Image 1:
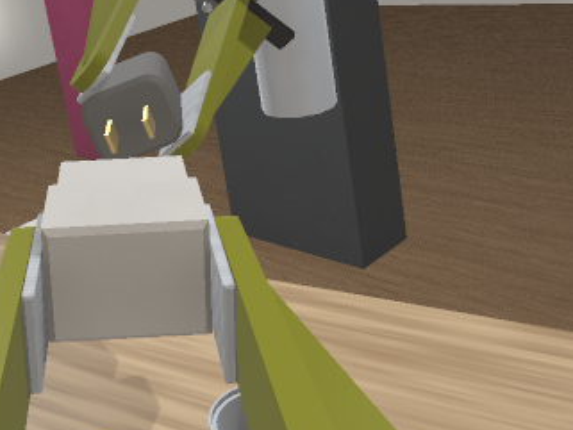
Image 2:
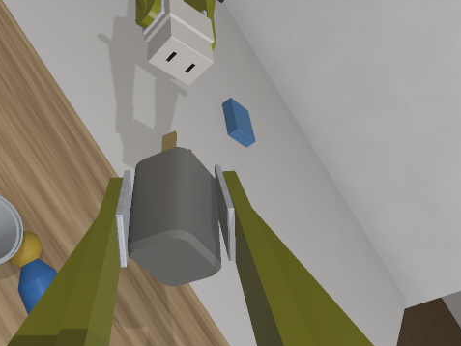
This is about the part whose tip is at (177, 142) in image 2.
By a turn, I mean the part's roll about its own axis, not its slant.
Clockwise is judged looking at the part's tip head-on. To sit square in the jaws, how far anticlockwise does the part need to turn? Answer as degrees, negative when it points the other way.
30
